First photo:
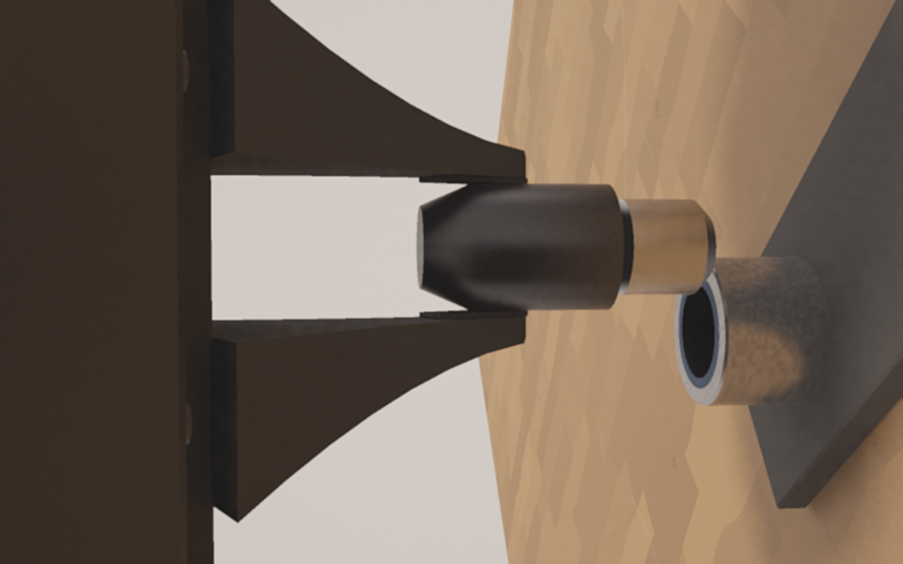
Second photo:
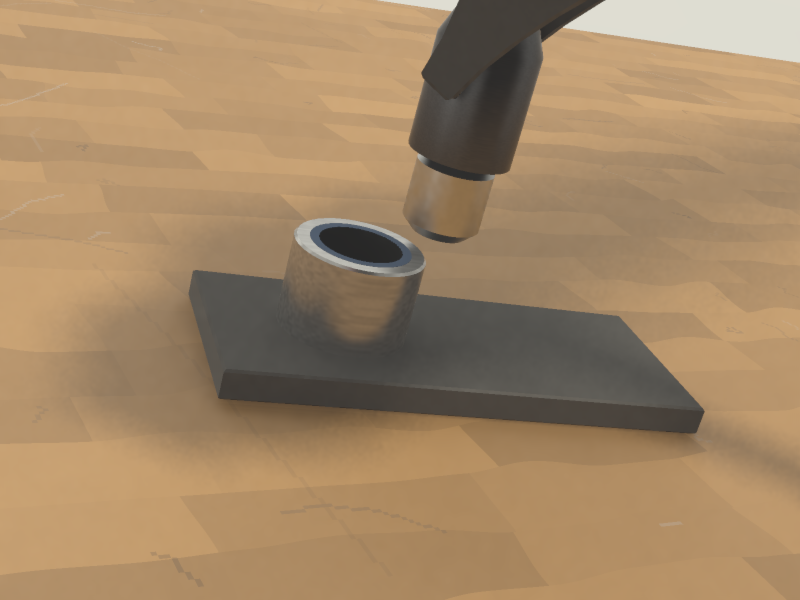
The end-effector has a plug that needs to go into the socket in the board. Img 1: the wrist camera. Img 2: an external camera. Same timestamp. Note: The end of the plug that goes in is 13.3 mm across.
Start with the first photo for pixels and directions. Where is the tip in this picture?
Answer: (703, 246)
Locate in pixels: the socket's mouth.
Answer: (697, 331)
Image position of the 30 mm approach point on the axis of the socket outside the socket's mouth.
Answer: (497, 333)
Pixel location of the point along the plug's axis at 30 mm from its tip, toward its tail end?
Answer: (491, 247)
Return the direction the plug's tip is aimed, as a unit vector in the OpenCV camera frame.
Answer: [0.99, 0.00, 0.11]
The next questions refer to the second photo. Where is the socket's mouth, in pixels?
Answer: (361, 244)
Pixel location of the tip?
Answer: (437, 231)
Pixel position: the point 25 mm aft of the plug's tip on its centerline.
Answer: (477, 90)
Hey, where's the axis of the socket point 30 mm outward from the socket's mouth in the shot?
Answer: (405, 67)
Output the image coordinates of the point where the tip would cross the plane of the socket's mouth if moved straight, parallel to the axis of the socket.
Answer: (434, 243)
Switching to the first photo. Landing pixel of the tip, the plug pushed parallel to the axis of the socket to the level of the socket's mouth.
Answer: (719, 246)
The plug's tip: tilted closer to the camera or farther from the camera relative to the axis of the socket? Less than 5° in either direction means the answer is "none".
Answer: none
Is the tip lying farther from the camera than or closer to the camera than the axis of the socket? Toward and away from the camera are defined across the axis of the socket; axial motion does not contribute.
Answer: Closer
